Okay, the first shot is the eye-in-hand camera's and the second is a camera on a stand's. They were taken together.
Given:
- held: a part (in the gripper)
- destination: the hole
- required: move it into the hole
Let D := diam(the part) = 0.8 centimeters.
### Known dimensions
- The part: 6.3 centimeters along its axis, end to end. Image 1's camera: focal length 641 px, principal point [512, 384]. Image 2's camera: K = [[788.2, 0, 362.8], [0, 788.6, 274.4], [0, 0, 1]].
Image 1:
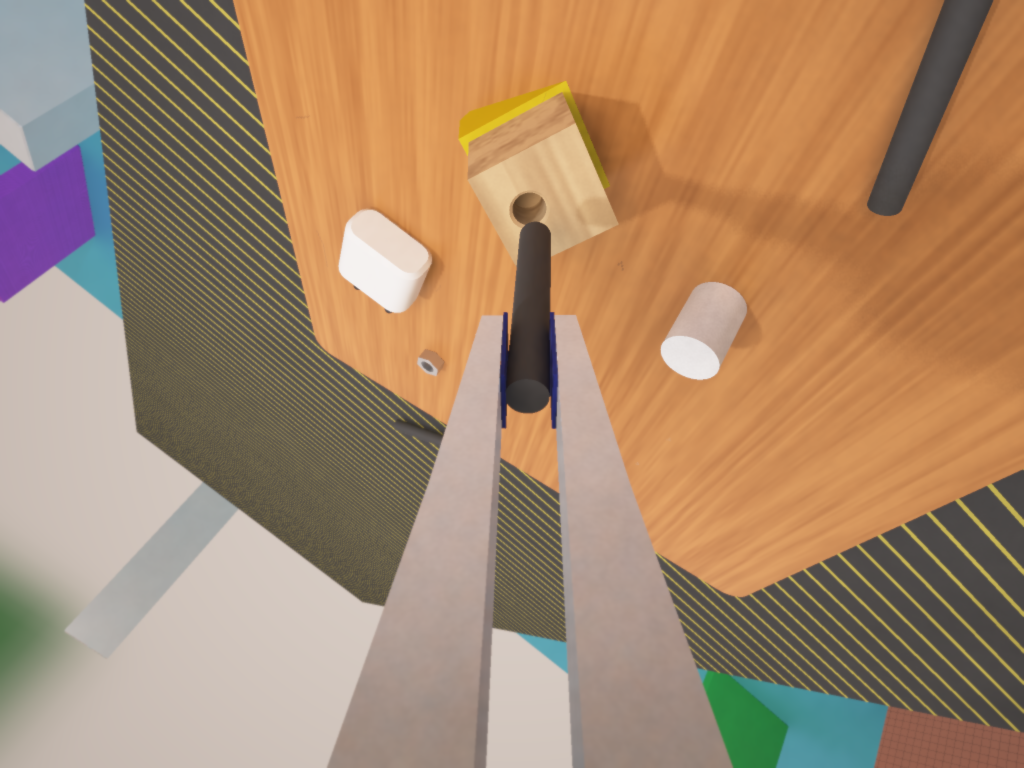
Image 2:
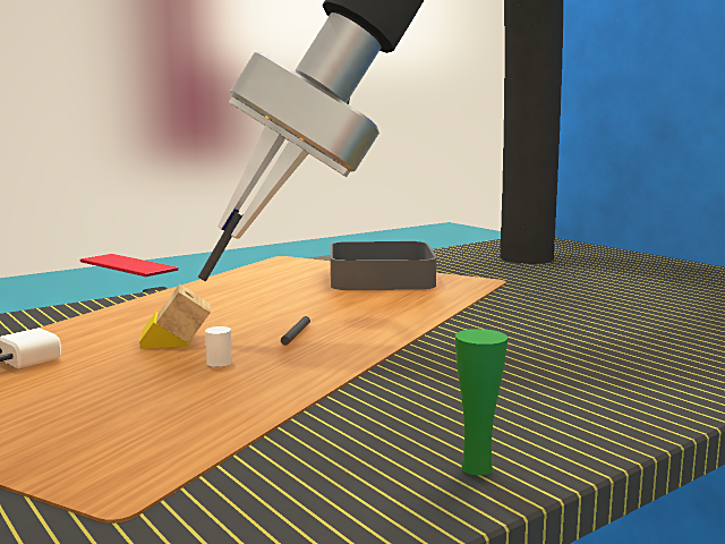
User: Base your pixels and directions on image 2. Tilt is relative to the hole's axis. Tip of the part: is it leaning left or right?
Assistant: Right.
